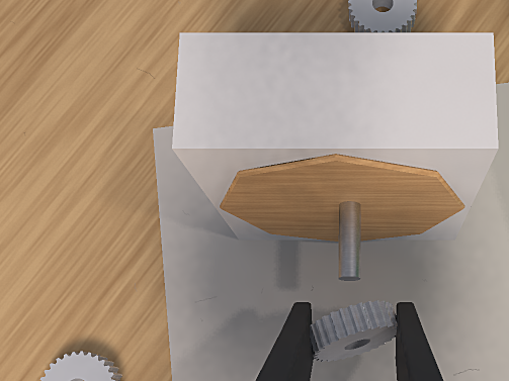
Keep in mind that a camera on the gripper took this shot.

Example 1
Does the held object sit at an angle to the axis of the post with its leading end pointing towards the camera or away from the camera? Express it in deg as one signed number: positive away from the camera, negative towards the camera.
8

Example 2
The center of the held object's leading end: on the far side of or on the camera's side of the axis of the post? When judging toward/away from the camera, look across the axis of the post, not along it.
far side

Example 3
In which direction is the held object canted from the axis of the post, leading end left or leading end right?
left

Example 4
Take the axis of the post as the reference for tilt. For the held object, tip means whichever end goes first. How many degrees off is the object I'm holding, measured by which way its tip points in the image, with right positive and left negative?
-18°

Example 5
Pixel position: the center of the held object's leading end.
[349, 319]

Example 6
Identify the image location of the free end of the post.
[349, 278]

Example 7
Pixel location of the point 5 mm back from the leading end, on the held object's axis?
[353, 333]

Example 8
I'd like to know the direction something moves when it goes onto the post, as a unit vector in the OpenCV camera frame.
[0.00, -0.98, 0.20]

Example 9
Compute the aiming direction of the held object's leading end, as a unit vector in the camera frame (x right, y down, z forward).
[-0.31, -0.90, 0.31]

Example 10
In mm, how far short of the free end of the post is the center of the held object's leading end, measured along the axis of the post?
13.6 mm

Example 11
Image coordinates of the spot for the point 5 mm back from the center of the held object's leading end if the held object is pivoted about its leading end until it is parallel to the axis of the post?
[349, 334]

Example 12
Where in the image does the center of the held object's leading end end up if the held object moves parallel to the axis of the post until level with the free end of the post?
[349, 281]

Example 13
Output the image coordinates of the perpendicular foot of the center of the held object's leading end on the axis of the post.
[349, 318]

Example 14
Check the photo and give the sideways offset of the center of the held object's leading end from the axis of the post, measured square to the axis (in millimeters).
4.1 mm
